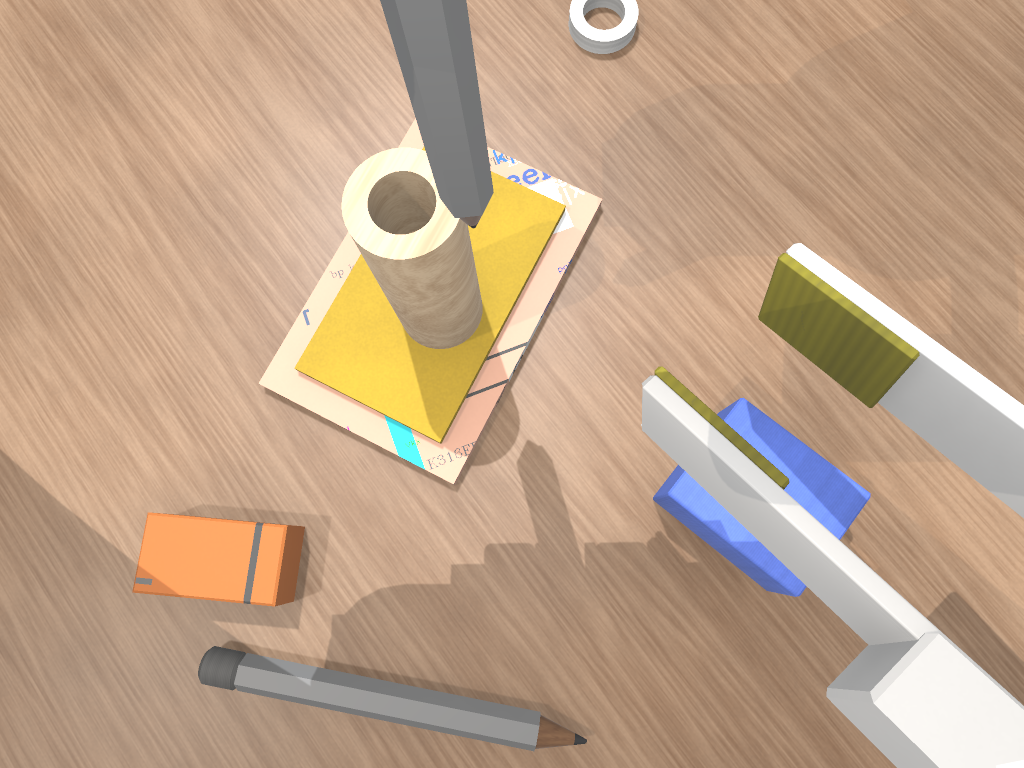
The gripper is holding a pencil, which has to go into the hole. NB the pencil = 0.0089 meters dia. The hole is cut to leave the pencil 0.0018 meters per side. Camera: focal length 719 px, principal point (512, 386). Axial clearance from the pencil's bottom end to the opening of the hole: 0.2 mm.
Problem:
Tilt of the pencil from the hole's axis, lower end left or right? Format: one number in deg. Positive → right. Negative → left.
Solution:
1

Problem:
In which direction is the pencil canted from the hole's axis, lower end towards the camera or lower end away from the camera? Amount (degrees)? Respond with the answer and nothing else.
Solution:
0 deg

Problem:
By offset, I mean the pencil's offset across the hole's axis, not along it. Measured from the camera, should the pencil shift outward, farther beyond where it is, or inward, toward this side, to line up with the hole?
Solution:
Outward

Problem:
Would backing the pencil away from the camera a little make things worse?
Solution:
No

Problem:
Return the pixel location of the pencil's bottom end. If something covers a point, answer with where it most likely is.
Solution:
(473, 226)

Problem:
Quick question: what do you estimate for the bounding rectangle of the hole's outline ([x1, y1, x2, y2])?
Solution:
[367, 171, 436, 234]

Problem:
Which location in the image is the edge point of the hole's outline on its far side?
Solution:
(393, 172)

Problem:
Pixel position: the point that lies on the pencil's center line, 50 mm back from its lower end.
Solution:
(431, 35)

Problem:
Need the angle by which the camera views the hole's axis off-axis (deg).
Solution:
28 deg

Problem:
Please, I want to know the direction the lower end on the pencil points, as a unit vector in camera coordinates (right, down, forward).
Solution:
[0.04, 0.21, 0.98]

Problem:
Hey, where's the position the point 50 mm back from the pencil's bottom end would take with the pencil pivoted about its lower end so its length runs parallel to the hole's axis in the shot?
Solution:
(441, 36)

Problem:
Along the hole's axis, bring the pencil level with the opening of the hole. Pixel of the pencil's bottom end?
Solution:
(473, 226)

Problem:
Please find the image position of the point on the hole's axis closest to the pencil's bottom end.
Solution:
(401, 202)
